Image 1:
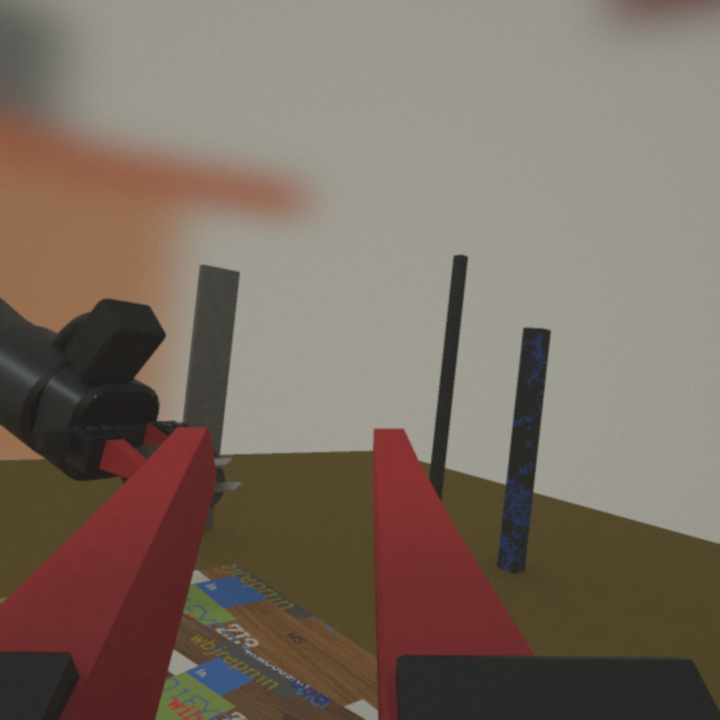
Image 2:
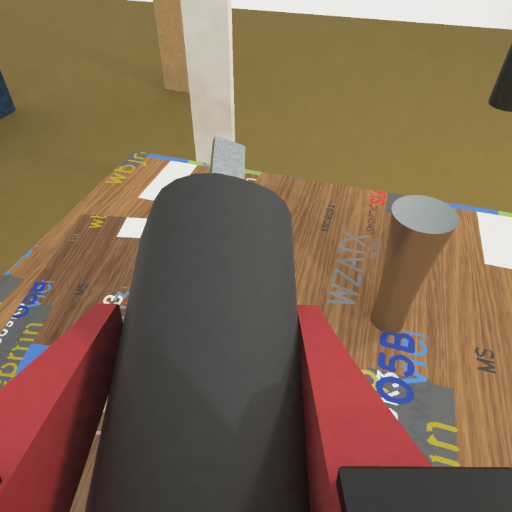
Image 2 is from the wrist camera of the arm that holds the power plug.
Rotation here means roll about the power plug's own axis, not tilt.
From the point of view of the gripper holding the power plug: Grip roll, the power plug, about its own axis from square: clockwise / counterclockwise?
Clockwise
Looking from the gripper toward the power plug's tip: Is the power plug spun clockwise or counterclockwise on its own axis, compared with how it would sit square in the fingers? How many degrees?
23.7° clockwise
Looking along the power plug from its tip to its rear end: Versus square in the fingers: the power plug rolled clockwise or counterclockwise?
Counterclockwise
